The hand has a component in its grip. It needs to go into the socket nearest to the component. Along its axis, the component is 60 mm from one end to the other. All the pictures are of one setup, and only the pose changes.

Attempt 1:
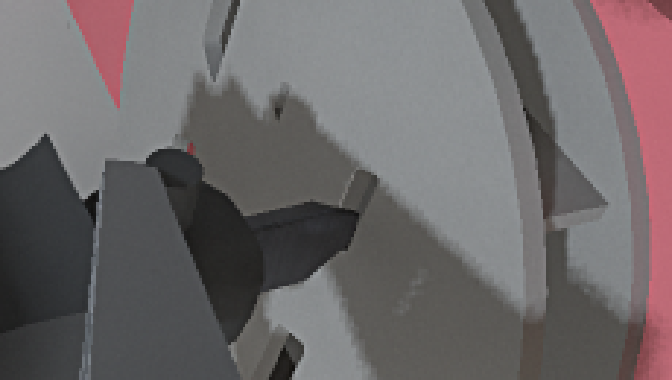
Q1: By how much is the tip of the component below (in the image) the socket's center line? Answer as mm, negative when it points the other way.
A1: 2.8
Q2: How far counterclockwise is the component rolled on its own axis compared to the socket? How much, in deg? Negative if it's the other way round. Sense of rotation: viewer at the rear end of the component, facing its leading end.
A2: 0
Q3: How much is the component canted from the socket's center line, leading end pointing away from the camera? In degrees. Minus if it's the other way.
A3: 1
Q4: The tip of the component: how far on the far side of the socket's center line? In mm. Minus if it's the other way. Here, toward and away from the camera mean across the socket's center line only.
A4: -0.9
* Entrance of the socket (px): [352, 206]
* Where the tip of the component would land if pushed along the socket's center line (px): [358, 224]
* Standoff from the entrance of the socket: 1.4 mm

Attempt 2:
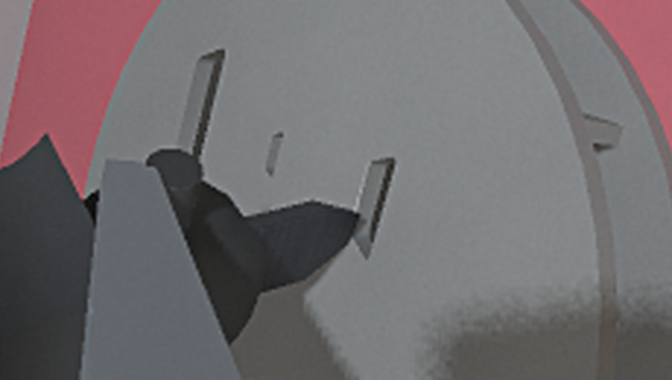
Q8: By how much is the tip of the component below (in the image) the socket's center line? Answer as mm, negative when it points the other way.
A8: 3.3
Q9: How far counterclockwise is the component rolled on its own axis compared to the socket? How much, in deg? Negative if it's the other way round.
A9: -24
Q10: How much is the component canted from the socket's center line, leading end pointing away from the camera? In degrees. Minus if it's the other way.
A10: -7
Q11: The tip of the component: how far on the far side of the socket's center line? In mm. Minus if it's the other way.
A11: 2.7
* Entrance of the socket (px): [370, 204]
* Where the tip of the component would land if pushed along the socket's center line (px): [356, 225]
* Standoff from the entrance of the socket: 1.1 mm
